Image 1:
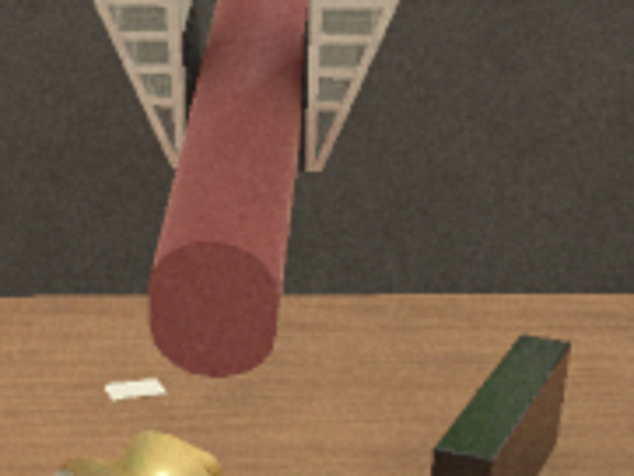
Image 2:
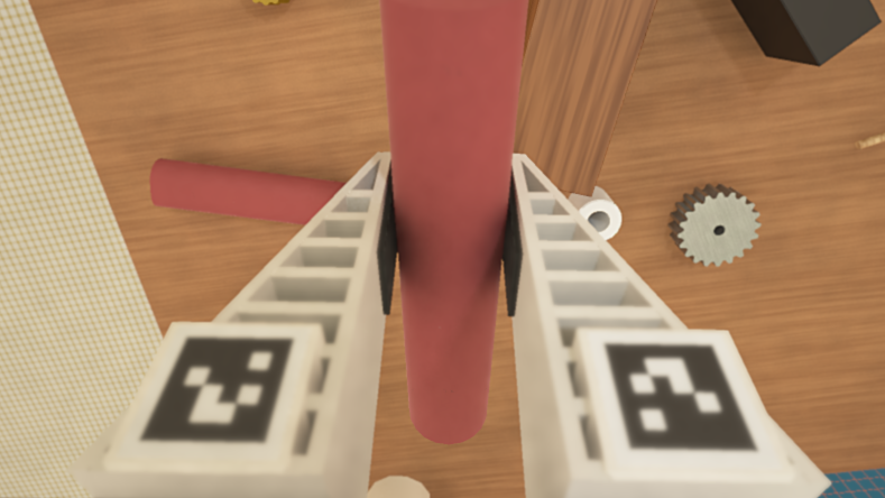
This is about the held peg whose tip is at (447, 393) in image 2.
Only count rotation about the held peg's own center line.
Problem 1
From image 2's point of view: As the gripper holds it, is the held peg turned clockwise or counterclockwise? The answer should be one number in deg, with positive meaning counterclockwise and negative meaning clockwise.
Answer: 2
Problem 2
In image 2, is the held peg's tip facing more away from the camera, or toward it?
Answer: away
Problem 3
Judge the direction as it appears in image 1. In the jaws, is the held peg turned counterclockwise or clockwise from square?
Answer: clockwise
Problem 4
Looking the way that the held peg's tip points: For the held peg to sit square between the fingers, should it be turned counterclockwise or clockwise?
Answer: clockwise
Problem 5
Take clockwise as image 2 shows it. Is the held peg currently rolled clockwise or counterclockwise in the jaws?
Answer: counterclockwise
